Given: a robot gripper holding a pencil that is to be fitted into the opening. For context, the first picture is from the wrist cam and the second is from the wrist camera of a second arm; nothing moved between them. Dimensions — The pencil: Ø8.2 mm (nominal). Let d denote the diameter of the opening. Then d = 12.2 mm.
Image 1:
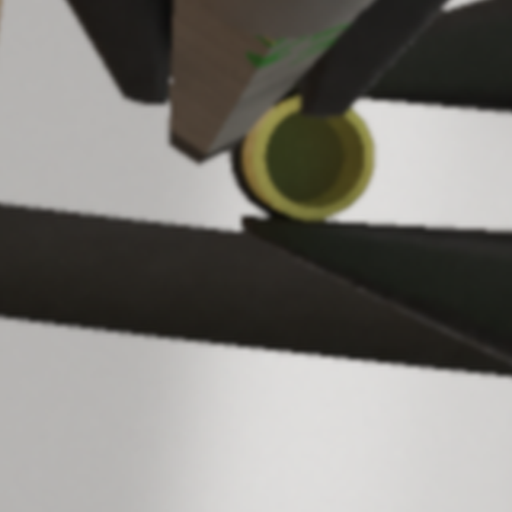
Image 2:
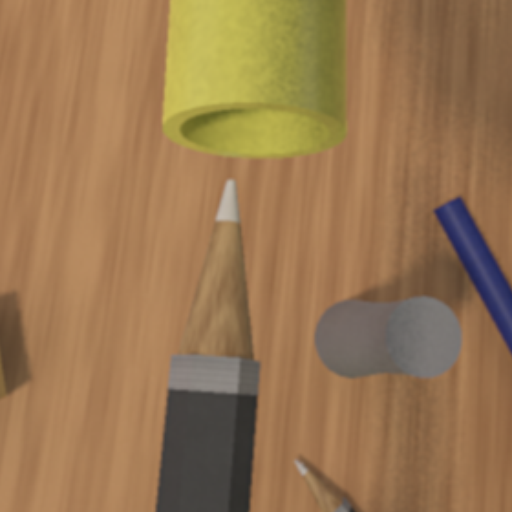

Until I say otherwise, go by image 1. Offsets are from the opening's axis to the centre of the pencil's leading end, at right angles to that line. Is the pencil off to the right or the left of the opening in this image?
The left
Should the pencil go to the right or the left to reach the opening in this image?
The right
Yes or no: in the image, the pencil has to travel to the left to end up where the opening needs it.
No
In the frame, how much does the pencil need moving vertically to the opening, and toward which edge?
2 mm, toward the bottom edge
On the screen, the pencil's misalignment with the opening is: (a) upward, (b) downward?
(a) upward
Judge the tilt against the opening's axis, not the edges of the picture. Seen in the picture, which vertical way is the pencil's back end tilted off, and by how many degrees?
Up, 3°
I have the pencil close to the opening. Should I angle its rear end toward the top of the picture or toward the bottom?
Bottom
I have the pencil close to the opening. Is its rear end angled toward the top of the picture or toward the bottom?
Top
